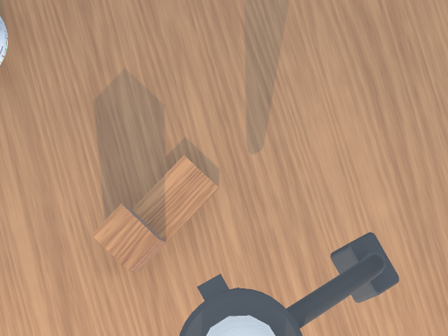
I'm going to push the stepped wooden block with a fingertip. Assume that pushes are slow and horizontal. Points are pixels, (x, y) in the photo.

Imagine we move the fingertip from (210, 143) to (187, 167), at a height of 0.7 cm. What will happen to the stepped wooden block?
It slides along with almost no turn.
